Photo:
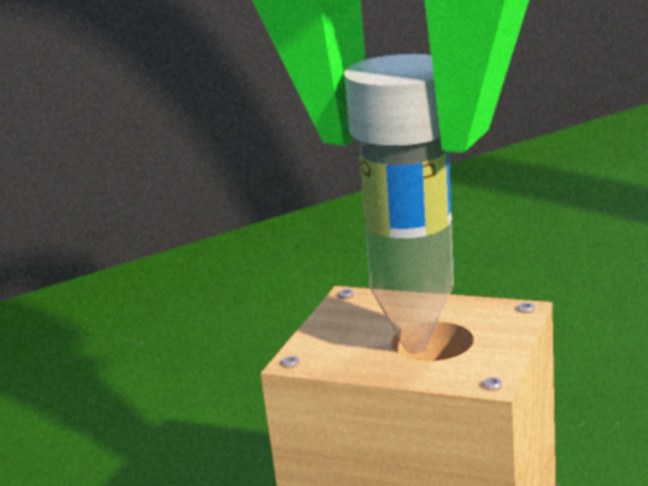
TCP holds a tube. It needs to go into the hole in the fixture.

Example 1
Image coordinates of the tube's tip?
[415, 348]

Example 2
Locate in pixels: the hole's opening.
[432, 340]

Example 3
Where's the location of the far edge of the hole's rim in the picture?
[430, 321]

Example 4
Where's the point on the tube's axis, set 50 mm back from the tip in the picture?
[404, 154]

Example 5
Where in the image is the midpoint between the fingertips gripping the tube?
[404, 140]

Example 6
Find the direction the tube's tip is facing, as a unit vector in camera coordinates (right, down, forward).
[0.09, 0.90, 0.42]

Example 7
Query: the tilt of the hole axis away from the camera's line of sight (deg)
61.8°

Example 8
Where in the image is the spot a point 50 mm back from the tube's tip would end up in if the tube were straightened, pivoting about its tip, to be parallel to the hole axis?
[400, 151]

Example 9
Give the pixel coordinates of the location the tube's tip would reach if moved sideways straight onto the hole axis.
[432, 339]

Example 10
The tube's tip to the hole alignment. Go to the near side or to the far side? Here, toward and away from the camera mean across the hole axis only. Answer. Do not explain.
far side

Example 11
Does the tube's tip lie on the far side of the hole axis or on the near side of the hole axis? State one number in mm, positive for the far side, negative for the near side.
-4.0

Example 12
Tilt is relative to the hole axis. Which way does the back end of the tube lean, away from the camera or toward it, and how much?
Toward the camera, 2.9 degrees.

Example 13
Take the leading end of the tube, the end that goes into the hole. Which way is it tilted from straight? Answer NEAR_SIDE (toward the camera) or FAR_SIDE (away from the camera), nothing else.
FAR_SIDE

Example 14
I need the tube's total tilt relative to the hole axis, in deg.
3.1°
